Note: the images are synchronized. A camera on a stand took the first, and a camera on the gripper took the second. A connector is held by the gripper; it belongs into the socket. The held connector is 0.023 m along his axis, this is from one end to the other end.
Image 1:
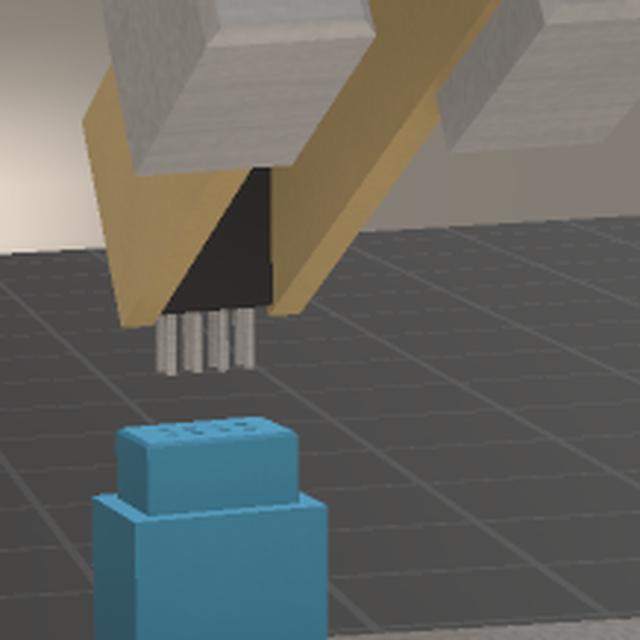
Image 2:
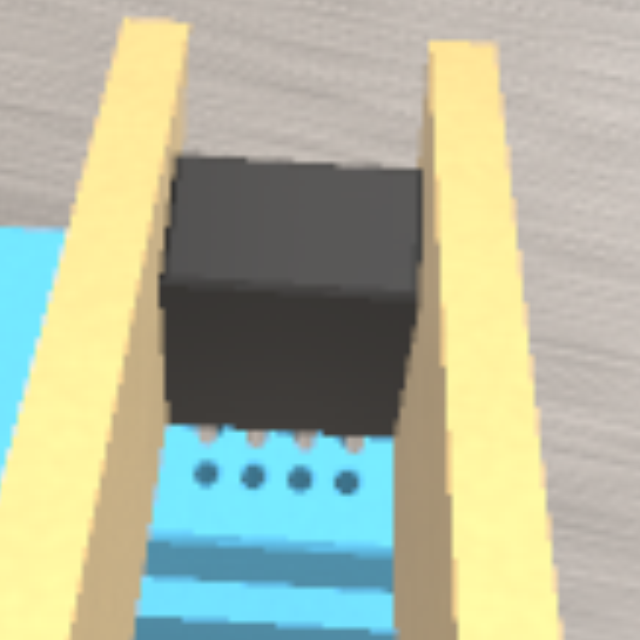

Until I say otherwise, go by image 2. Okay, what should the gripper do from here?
It's lined up and straight, so slide it straight in.
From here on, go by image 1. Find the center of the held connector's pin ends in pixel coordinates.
[206, 369]
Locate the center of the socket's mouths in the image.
[206, 429]
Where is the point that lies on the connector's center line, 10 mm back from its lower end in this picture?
[204, 264]
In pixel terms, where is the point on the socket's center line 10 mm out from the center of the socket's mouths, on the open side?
[204, 325]
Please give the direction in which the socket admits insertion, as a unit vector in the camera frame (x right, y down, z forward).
[0.06, 0.97, 0.23]
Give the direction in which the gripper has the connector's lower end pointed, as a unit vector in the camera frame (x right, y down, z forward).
[0.06, 0.97, 0.23]
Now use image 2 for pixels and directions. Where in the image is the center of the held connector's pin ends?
[282, 415]
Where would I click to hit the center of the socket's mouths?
[278, 454]
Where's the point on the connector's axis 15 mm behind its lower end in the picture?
[289, 300]
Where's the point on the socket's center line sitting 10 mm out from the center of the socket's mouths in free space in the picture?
[282, 386]
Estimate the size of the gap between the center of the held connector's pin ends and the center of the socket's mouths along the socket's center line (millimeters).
5.8
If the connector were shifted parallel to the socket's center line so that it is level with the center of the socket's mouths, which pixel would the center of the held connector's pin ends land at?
[280, 453]
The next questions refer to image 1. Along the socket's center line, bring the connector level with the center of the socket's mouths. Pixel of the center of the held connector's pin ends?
[206, 429]
